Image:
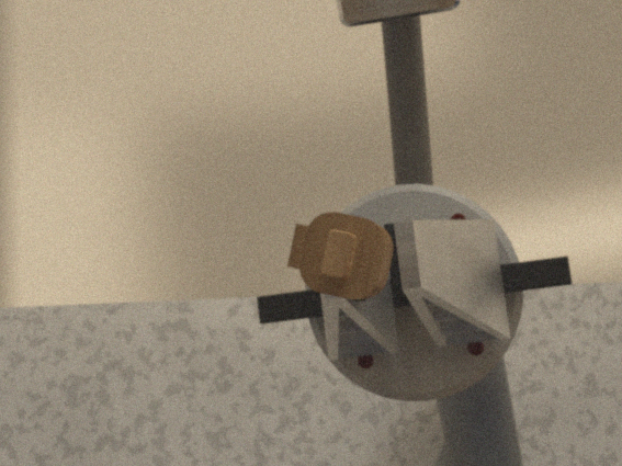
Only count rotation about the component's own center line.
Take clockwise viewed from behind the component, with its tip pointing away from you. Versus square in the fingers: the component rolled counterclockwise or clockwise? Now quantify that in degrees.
counterclockwise, 19.5°
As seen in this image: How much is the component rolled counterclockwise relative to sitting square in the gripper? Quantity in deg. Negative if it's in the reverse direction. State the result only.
-19.5
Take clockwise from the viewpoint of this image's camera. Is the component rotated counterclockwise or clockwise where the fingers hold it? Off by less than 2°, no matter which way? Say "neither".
clockwise
